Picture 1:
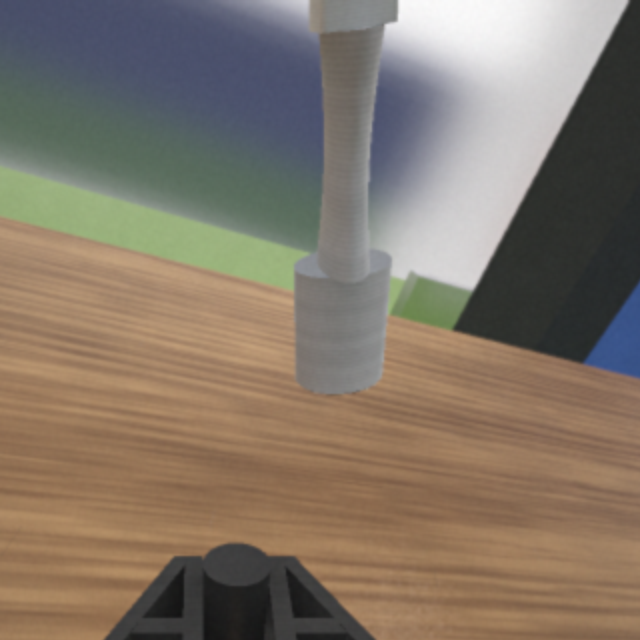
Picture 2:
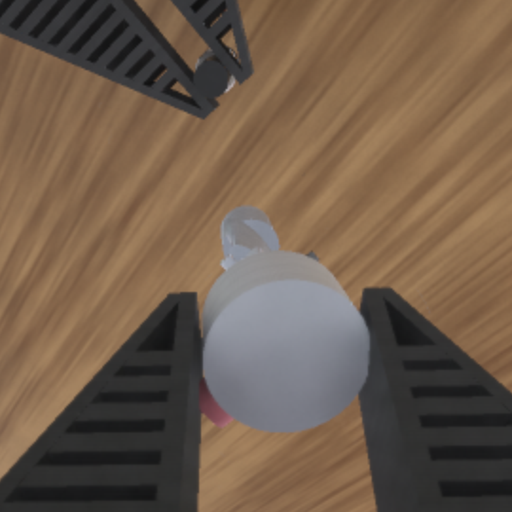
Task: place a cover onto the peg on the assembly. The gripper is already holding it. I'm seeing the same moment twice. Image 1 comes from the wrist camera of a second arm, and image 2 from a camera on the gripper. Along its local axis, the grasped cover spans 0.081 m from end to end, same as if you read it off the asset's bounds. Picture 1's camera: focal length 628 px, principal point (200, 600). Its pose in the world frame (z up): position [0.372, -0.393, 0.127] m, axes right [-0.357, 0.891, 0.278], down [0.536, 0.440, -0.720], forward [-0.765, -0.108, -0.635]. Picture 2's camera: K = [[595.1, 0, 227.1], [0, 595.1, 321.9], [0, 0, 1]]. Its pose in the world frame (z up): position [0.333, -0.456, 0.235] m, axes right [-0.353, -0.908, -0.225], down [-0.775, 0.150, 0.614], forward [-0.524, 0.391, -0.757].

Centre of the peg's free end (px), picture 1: (237, 563)
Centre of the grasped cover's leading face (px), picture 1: (338, 376)
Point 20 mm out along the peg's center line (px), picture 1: (243, 429)
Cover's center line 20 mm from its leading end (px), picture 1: (343, 241)
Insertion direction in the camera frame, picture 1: [0.00, 0.73, 0.68]
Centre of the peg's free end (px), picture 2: (211, 79)
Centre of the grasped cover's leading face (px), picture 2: (245, 230)
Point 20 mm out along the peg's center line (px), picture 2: (206, 87)
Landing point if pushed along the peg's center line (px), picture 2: (246, 218)
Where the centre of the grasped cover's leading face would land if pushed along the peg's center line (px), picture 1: (328, 439)

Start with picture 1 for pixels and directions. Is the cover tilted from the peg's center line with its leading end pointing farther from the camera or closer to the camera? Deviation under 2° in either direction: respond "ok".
ok

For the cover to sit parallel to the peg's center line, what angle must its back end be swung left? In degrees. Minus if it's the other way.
-6.4

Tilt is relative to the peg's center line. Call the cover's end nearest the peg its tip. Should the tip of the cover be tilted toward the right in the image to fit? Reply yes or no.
no

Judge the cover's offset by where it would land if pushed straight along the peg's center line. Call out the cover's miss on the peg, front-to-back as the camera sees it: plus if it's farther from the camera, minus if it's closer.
+37.1 mm
